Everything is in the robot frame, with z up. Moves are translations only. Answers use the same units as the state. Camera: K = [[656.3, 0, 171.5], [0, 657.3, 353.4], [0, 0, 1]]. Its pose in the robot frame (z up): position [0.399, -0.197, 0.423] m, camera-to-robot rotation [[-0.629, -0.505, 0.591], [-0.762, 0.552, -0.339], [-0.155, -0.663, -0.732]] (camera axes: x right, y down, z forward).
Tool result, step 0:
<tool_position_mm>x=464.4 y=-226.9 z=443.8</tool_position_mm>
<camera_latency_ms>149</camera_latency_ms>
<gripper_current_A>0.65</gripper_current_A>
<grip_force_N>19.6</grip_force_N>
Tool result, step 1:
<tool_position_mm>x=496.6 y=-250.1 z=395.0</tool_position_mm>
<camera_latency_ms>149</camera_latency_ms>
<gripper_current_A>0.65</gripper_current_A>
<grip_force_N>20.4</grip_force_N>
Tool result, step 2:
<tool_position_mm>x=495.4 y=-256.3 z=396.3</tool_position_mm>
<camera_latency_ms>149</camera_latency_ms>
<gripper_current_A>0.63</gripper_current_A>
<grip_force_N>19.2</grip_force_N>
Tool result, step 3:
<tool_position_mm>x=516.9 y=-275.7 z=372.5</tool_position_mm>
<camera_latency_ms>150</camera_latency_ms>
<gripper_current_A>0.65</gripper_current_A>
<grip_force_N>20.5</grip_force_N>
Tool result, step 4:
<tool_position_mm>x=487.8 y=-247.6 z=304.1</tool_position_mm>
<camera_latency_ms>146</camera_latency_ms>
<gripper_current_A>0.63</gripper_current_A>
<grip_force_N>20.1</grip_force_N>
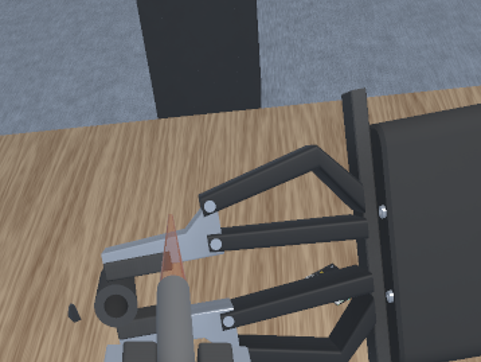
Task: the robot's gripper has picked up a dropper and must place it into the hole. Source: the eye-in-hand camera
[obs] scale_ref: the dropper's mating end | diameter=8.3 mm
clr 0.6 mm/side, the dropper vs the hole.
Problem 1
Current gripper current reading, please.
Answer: 0.63 A
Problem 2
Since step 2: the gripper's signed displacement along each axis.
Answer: x=-7.6 y=8.7 z=-92.2
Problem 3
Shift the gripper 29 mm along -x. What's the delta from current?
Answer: x=-29.0 y=0.0 z=0.0
